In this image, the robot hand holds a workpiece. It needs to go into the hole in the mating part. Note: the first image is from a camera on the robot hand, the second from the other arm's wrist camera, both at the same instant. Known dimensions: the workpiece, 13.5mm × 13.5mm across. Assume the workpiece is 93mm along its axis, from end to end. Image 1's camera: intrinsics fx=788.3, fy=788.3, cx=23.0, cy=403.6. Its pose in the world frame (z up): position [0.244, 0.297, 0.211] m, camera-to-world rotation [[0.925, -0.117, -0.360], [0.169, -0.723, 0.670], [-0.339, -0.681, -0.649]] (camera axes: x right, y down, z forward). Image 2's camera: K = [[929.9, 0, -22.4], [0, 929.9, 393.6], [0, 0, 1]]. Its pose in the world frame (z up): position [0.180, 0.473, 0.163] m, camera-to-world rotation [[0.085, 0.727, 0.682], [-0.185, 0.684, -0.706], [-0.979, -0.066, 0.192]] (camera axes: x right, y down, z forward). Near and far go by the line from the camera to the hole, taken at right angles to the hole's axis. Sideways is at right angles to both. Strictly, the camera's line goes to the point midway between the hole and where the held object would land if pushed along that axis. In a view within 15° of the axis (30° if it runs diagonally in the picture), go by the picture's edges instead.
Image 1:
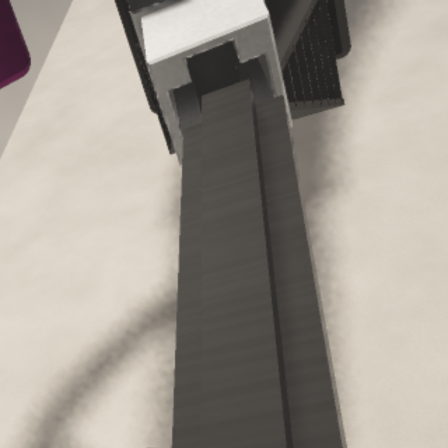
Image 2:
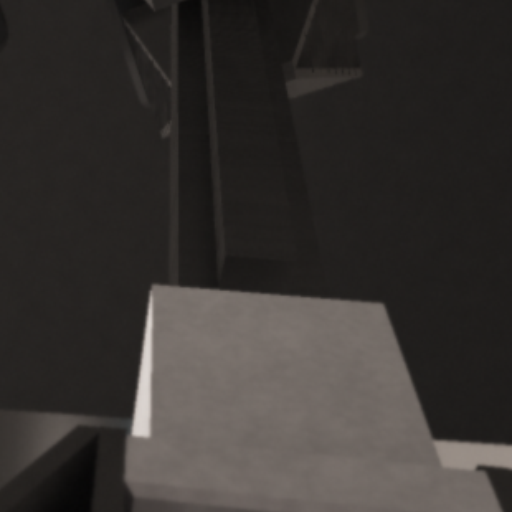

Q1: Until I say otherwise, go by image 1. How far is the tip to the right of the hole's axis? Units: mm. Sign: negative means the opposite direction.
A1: 1
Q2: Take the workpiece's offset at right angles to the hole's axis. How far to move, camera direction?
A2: 1 mm toward the camera.
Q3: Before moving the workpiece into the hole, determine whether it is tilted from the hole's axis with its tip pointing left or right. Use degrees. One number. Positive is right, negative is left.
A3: 5.6
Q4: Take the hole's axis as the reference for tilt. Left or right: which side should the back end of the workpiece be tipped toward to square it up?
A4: Right
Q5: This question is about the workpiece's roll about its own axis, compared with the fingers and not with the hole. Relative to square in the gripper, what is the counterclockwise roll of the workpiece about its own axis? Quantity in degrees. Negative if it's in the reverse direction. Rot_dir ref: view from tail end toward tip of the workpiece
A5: 24.4
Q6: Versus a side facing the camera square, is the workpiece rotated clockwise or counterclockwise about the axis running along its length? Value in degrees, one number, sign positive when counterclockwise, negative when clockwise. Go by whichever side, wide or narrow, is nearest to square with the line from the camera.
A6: 10.5
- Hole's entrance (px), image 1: x=221, y=96
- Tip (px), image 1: x=237, y=132
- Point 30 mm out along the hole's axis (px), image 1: x=250, y=193
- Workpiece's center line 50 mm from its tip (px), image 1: x=254, y=374
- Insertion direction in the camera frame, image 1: [0.07, -0.68, 0.73]
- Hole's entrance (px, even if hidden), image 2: x=245, y=381
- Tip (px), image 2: x=246, y=318
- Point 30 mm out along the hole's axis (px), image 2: x=226, y=222
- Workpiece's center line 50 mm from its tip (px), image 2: x=225, y=89
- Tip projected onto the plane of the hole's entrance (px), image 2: x=255, y=389
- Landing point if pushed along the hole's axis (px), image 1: x=227, y=100
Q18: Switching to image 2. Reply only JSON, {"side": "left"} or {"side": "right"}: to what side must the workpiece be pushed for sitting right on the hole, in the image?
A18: {"side": "left"}
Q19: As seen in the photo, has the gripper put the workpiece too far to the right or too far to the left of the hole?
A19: It has put it too far to the right.
